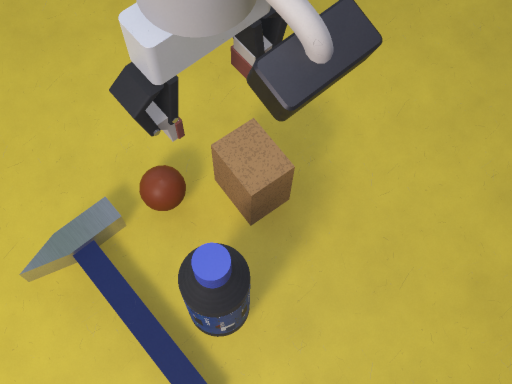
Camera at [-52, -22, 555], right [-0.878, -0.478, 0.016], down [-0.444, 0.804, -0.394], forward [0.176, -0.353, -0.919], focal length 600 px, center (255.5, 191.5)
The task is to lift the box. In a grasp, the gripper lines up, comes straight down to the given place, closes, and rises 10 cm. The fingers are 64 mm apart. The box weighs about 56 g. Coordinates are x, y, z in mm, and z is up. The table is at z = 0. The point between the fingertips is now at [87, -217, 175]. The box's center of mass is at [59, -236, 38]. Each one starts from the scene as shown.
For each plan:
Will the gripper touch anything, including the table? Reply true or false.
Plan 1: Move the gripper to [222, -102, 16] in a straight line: false
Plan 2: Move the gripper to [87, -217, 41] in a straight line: true
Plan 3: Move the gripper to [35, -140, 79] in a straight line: true
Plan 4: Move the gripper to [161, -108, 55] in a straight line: false
